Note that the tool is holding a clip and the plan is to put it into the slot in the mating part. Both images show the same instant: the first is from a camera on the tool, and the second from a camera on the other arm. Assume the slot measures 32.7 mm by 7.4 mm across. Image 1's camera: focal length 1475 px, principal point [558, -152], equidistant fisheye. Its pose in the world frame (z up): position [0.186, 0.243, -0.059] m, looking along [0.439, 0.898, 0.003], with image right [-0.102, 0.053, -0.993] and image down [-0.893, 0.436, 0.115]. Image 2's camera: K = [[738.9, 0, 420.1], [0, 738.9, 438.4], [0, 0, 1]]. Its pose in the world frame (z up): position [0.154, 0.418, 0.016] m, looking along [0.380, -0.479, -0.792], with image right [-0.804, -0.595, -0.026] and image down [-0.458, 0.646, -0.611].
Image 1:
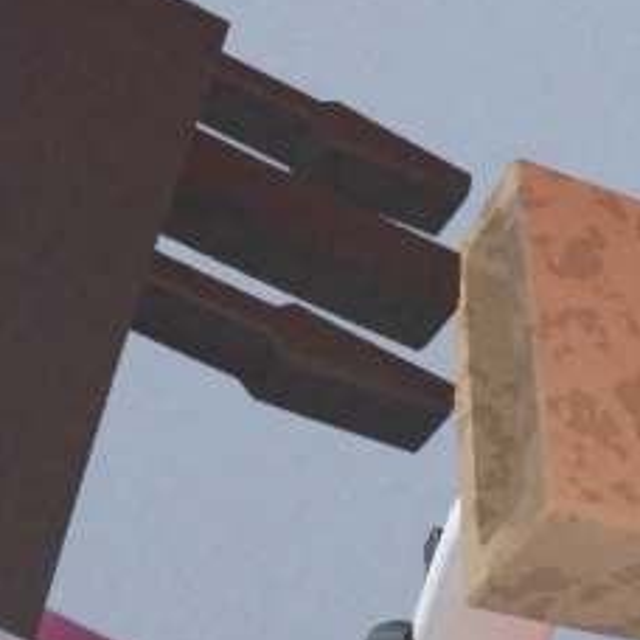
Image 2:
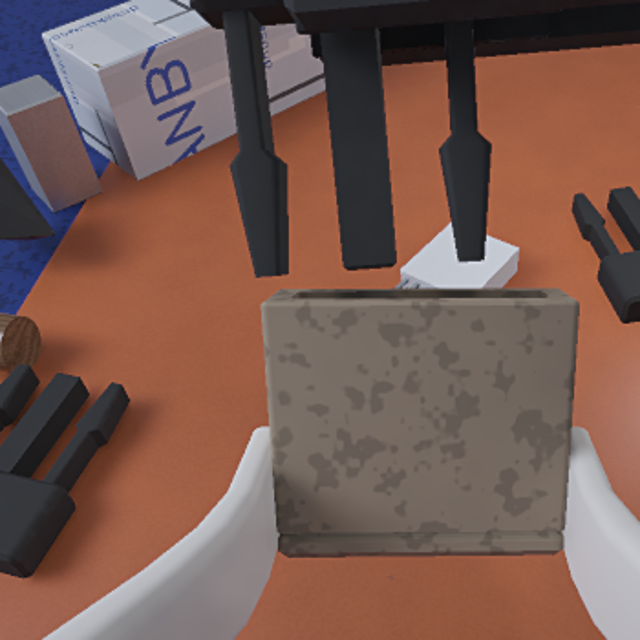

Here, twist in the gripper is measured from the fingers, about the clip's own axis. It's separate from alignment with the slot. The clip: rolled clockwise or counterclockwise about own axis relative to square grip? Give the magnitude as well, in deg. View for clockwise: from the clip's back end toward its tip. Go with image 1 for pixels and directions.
0 deg

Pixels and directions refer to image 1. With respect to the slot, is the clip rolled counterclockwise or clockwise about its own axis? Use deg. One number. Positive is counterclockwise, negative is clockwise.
-2

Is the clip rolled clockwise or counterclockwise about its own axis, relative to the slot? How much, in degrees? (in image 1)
Clockwise, 2 deg

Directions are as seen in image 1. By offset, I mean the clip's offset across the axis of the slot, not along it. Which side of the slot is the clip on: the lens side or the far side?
the far side

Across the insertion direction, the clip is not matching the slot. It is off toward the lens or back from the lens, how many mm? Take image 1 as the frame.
Back from the lens, 5.3 mm.
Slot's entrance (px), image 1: [490, 363]
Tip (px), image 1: [444, 304]
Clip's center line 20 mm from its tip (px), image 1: [222, 202]
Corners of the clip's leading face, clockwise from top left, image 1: [472, 171], [454, 411], [413, 457], [437, 217]
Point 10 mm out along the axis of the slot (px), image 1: [373, 326]
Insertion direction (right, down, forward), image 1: [0.88, 0.39, 0.27]
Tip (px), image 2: [371, 268]
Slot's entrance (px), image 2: [420, 294]
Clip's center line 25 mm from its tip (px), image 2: [352, 52]
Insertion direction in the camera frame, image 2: [0.00, 0.95, 0.32]
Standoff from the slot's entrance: 3.4 mm
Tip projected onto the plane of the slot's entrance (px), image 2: [371, 295]
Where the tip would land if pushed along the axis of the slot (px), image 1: [482, 317]
